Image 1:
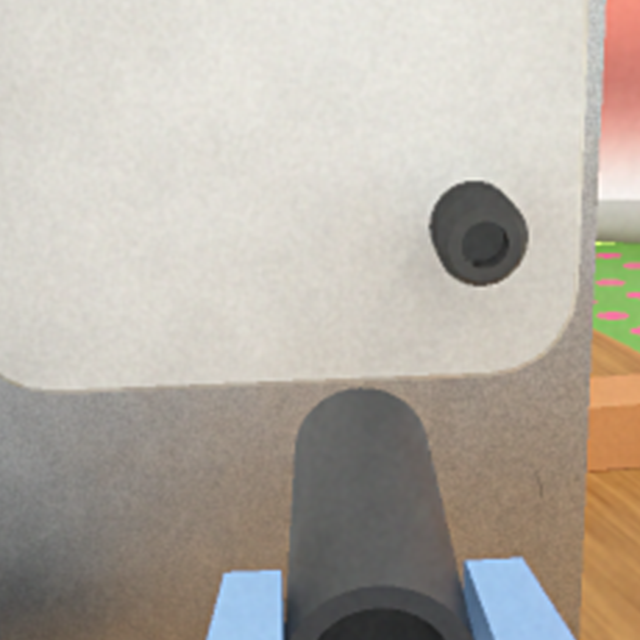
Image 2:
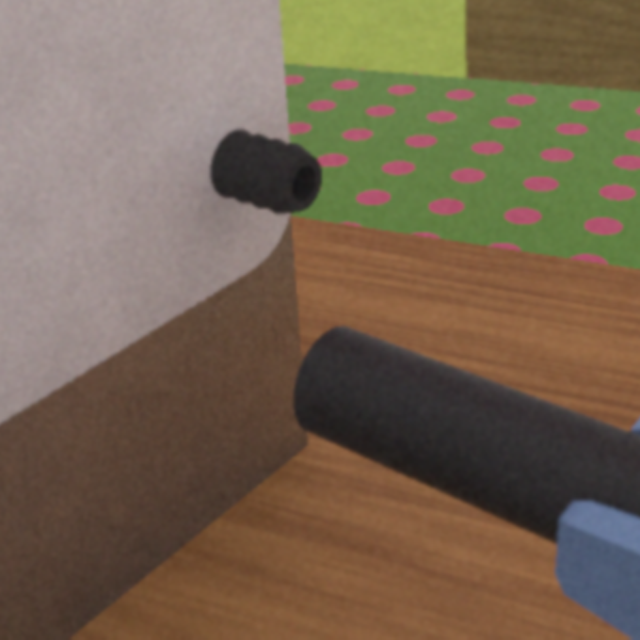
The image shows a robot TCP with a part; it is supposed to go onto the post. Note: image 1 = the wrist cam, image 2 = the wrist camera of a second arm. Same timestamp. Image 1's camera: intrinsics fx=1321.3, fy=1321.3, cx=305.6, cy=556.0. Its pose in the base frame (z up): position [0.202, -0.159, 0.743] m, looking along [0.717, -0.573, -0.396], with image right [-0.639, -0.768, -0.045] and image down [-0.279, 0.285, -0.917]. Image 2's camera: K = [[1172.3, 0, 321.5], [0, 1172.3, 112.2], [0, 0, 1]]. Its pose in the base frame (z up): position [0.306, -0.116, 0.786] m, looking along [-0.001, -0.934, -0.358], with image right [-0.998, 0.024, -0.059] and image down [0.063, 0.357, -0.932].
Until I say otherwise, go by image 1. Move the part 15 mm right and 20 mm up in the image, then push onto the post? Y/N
Yes. It's already straight, so go ahead.
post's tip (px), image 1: (485,245)
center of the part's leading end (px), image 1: (361,451)
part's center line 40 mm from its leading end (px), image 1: (374,604)
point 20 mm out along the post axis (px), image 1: (507,280)
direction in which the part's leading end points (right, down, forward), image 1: [0.01, -0.40, 0.92]
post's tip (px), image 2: (304,183)
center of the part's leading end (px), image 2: (327,378)
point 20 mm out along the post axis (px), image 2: (415,215)
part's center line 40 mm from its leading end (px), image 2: (595,488)
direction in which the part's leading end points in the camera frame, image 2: [-0.78, -0.18, 0.60]
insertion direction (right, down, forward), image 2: [-0.78, -0.18, 0.60]
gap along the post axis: 15 mm
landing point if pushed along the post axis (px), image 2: (244,344)
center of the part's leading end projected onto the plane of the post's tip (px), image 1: (357,411)
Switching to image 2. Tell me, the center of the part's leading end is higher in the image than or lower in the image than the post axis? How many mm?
lower, 25 mm
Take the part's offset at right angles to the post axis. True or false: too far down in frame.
True
